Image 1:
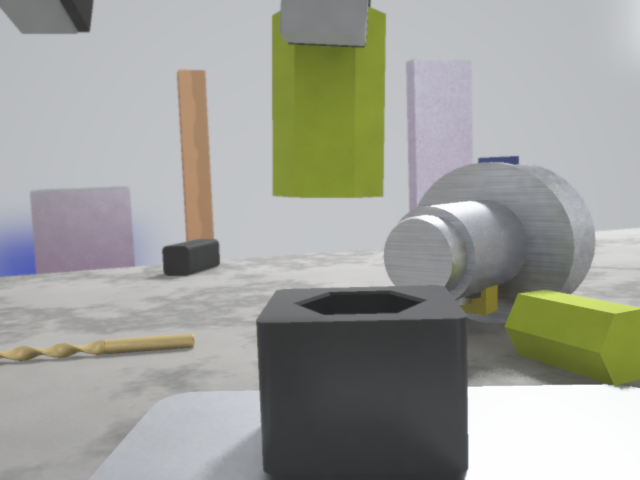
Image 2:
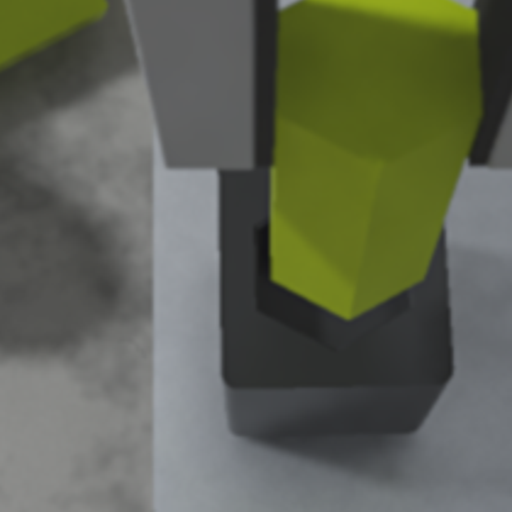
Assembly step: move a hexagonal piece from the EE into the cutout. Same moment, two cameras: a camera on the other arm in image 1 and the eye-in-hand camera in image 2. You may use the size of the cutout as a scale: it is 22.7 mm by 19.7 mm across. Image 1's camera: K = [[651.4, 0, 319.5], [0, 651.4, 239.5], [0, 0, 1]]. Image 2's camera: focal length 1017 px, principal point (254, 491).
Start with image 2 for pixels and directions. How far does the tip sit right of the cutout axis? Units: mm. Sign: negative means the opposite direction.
+1.0
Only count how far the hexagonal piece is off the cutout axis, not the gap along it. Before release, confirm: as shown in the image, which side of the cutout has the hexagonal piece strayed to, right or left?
Right
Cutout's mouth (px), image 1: (360, 301)
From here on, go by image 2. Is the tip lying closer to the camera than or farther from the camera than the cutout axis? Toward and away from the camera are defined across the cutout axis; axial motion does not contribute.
Closer
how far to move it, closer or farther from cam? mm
farther, 5.0 mm
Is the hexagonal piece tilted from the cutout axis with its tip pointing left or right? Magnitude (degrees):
Right, 0.8°
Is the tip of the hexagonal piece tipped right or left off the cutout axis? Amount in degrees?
Right, 0.8°
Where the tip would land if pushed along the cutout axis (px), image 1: (331, 302)
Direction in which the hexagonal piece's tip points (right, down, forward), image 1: [0.00, 1.00, 0.10]
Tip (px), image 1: (327, 196)
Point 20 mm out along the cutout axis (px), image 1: (356, 188)
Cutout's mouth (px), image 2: (333, 265)
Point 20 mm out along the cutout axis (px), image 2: (346, 192)
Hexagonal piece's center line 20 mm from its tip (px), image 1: (328, 80)
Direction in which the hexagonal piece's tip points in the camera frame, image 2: [0.01, 0.23, 0.97]
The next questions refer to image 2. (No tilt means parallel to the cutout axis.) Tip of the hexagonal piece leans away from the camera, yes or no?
No
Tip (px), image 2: (346, 239)
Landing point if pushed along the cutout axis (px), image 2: (334, 302)
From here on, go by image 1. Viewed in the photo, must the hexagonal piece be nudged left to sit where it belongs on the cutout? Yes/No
No
